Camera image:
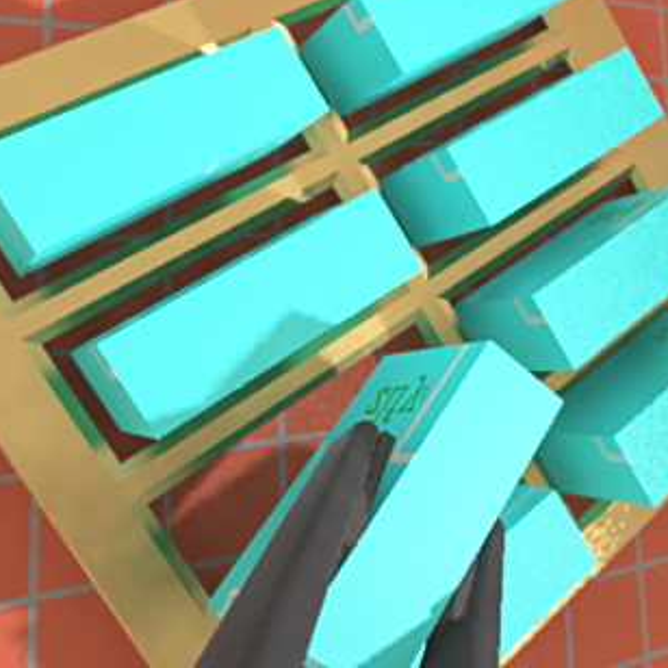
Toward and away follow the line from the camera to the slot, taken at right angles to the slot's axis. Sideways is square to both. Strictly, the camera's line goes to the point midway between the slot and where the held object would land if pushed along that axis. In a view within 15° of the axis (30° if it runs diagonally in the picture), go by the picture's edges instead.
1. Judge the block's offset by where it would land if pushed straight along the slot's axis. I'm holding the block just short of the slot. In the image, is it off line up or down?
down
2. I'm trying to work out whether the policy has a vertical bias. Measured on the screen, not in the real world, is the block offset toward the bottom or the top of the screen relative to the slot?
Bottom
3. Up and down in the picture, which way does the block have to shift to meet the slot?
Up
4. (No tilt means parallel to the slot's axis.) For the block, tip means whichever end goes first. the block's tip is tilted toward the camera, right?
yes
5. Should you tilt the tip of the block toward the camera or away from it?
away
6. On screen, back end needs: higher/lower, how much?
Lower, 3°
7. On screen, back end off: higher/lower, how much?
Higher, 3°
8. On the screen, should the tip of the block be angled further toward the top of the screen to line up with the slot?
Yes
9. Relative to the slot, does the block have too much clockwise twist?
No.
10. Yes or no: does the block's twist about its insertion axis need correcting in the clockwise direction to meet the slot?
Yes
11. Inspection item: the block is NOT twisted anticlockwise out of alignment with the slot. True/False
False
